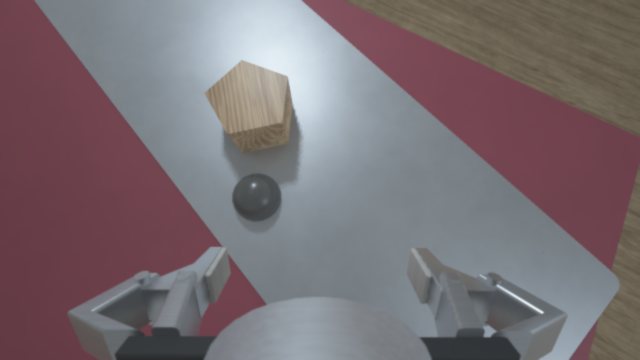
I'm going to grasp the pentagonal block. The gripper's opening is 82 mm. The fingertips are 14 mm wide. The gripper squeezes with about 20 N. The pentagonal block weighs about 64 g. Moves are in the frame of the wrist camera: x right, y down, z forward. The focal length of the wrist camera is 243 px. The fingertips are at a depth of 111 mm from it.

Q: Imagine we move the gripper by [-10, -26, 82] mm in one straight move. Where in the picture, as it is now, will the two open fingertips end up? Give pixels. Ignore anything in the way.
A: [255, 193] and [358, 193]

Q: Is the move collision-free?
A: No.

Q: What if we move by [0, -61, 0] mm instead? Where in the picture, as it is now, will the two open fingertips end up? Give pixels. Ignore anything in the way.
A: [229, 127] and [408, 128]

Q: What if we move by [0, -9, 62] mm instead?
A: [261, 218] and [376, 219]
